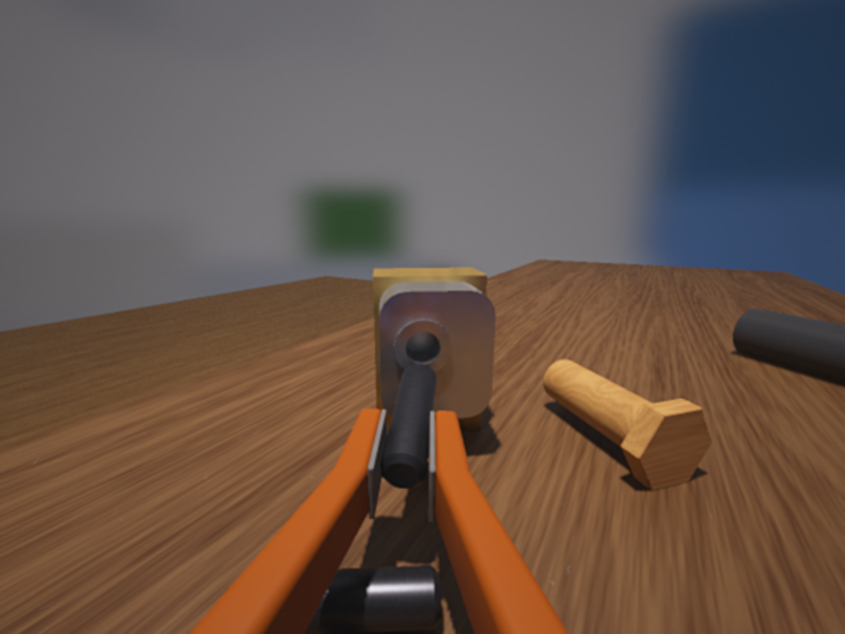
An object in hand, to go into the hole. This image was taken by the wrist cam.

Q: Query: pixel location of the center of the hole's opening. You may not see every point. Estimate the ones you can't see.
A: (423, 348)
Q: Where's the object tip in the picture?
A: (419, 375)
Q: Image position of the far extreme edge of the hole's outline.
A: (427, 363)
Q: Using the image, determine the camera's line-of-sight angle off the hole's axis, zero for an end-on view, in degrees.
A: 20
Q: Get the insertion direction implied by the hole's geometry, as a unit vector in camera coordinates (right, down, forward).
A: [-0.09, -0.22, 0.97]
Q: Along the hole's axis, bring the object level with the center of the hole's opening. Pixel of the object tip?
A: (418, 372)
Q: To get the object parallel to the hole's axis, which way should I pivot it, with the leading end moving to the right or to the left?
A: left
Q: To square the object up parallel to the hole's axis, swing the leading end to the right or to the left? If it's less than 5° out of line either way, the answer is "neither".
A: left
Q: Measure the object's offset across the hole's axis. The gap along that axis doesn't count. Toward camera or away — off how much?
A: 10.3 mm away from the camera.
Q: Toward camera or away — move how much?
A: 10.3 mm toward the camera.
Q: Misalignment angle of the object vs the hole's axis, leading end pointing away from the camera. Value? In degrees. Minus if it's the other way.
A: -8
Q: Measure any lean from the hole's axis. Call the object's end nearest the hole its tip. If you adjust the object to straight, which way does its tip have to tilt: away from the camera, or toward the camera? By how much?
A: Away from the camera, 8 degrees
